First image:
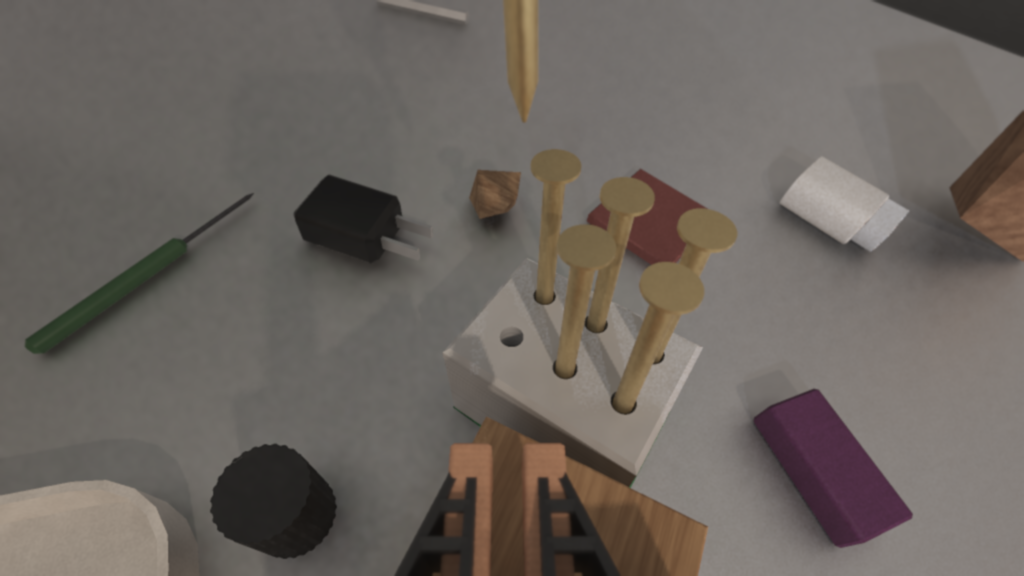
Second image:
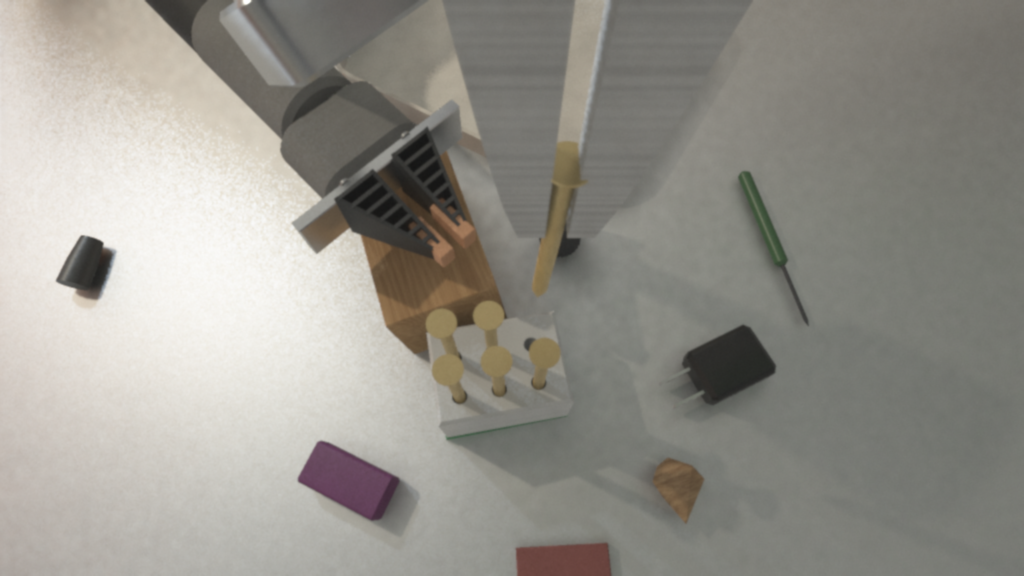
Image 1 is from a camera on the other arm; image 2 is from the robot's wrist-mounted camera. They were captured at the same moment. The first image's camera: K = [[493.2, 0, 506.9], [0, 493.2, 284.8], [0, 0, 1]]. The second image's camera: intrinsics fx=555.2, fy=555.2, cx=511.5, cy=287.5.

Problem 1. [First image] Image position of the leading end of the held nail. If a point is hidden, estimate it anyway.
(524, 121)

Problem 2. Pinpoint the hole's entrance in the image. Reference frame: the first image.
(511, 336)

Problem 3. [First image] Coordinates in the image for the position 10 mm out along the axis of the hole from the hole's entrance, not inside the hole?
(511, 317)

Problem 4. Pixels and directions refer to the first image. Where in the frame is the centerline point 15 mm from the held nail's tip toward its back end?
(521, 37)

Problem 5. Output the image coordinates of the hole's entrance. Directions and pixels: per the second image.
(531, 344)

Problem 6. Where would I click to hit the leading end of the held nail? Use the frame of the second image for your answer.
(537, 296)

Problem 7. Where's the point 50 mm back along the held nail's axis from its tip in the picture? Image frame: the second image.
(554, 224)

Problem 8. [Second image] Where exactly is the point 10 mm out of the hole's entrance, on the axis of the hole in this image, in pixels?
(531, 338)

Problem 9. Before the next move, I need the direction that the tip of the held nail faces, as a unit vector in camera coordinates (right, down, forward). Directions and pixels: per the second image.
[-0.05, 0.39, 0.92]

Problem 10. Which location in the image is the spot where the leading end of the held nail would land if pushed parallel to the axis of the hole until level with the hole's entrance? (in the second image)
(531, 351)

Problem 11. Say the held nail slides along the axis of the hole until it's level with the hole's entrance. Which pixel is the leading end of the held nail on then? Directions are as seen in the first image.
(519, 330)

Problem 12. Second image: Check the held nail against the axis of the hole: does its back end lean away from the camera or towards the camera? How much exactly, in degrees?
away, 1 degree

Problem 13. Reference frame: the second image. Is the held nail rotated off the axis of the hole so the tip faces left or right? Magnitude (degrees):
left, 3 degrees

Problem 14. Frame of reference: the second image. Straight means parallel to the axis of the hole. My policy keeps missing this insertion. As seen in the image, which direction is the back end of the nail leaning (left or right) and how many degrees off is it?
Right, 3 degrees

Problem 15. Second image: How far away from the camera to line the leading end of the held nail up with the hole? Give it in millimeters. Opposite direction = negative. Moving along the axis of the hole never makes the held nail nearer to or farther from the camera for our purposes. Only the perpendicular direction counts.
+3.2

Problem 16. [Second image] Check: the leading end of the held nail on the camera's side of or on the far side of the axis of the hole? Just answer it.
camera's side
